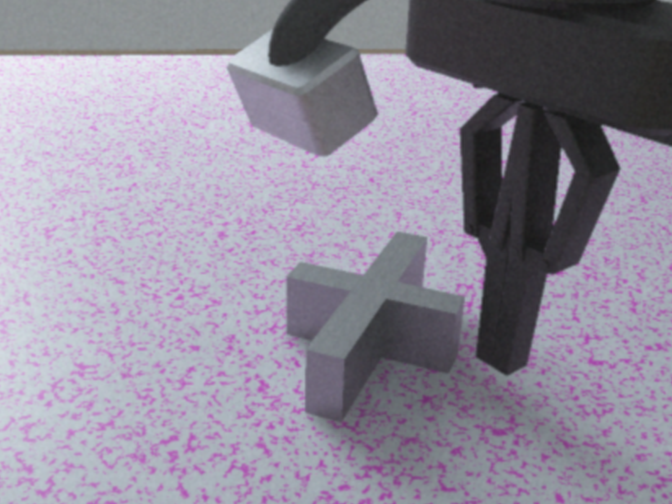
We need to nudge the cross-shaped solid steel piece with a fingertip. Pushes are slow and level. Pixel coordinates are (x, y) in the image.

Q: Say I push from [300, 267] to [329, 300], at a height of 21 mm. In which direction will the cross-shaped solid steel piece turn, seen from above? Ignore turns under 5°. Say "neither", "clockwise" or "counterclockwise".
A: counterclockwise
